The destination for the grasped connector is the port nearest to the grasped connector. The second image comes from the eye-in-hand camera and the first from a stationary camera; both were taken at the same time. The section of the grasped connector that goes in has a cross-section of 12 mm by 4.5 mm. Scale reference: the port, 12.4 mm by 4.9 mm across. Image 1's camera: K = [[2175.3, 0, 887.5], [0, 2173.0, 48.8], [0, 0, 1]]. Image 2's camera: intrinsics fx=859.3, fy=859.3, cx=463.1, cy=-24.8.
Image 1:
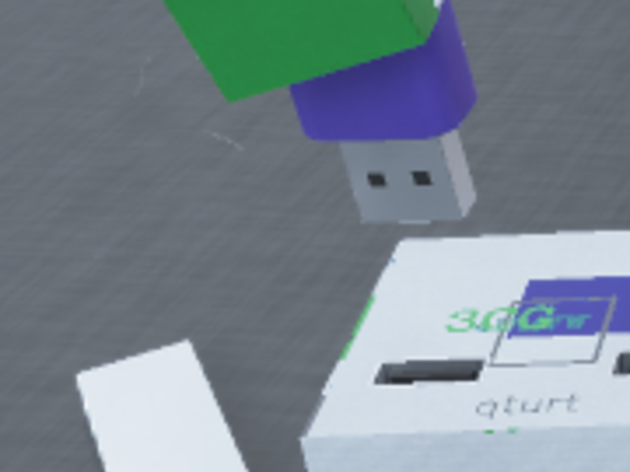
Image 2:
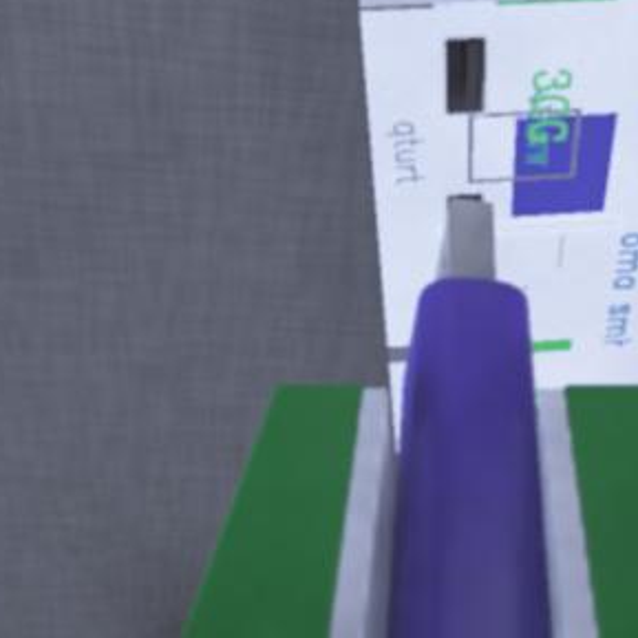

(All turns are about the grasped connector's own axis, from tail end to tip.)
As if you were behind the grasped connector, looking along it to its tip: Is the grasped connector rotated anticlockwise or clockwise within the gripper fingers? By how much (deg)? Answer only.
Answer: clockwise, 9°
